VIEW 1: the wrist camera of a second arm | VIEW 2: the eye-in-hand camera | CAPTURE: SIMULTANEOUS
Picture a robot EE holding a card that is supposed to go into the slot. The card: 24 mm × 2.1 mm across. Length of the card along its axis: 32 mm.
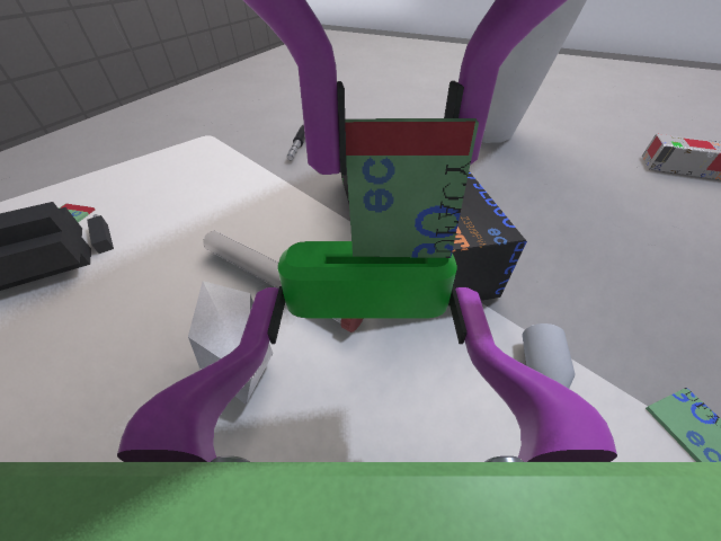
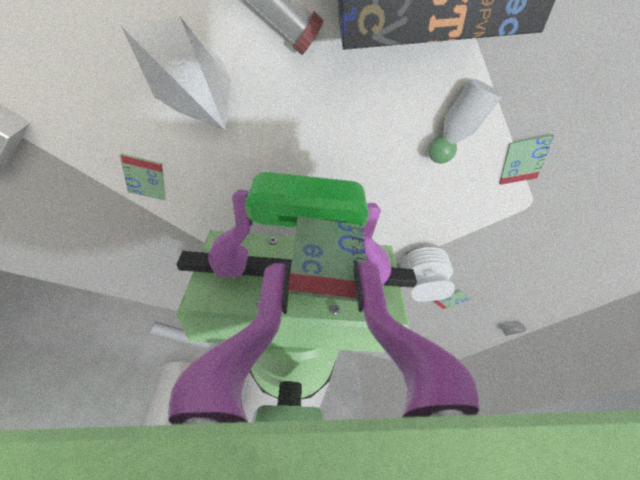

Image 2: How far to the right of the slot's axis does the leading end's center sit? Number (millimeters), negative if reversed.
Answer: 6.5
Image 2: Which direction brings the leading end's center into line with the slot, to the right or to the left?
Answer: left
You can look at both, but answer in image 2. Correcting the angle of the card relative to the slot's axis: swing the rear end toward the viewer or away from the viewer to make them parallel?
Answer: toward
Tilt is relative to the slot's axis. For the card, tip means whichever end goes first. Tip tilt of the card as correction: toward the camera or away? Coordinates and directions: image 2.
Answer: As correction, the tip should be tilted 1.7° away from the camera.
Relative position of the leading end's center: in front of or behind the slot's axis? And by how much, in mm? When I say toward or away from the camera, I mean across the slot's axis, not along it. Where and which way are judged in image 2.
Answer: 0.3 mm in front
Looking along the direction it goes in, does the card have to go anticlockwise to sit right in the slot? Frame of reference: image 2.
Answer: Yes
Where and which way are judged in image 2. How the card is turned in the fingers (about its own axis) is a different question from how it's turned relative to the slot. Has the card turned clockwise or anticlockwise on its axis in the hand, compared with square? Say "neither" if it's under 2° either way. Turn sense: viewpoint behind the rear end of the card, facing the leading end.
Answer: clockwise
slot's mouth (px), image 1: (375, 258)
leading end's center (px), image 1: (401, 254)
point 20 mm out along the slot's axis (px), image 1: (377, 183)
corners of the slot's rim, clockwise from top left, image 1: (325, 255), (424, 255), (426, 262), (324, 262)
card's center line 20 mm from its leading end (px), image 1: (406, 180)
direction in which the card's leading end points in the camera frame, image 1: [0.02, 0.73, 0.68]
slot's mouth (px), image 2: (312, 222)
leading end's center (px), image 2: (330, 222)
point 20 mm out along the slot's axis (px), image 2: (310, 263)
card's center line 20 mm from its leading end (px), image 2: (329, 264)
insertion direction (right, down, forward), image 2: [-0.01, -0.69, 0.72]
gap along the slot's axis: 0.4 mm
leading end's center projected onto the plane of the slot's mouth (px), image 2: (330, 221)
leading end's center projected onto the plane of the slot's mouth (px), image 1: (401, 256)
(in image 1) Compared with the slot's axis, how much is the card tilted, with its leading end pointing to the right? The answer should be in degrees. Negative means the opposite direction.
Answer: 1.1
